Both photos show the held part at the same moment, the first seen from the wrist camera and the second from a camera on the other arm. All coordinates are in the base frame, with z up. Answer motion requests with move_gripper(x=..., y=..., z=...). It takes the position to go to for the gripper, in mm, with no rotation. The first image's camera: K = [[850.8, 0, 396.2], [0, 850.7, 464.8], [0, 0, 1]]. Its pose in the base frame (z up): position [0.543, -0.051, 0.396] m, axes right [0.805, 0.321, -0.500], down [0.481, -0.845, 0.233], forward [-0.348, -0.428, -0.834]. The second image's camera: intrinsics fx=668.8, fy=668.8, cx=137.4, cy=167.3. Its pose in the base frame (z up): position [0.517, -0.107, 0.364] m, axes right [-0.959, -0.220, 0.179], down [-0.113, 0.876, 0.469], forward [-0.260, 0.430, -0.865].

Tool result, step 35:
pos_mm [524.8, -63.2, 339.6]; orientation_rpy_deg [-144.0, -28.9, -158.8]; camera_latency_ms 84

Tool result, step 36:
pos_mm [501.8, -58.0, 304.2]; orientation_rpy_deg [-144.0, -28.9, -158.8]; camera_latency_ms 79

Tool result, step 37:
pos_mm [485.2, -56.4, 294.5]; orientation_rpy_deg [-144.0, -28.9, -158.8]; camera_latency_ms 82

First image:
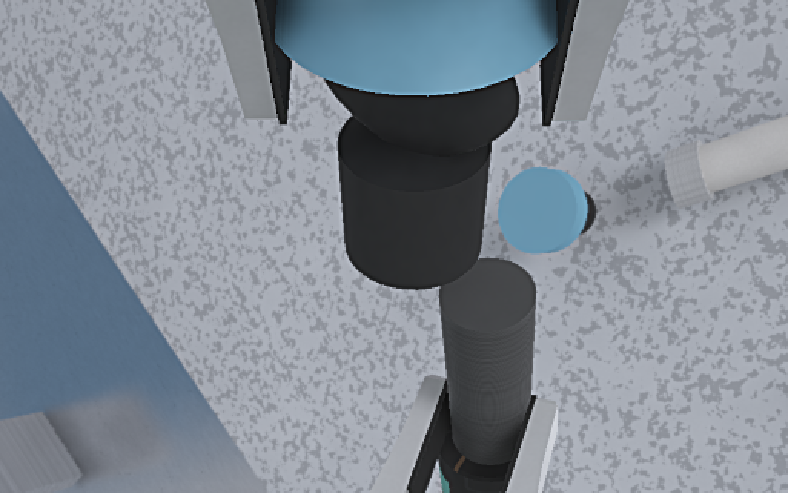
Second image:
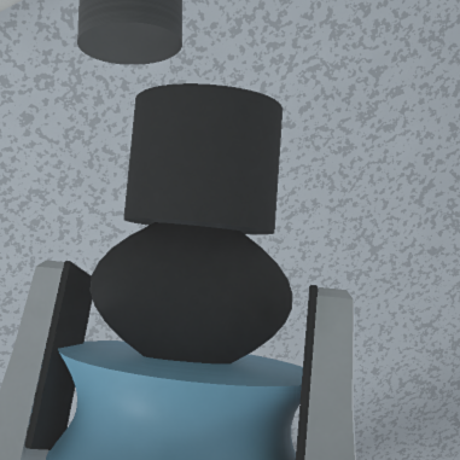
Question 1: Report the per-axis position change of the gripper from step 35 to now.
[-39.6, 6.8, -45.1]

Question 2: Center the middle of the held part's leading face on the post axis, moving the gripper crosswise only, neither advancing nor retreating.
move_gripper(x=495.8, y=-53.7, z=291.9)
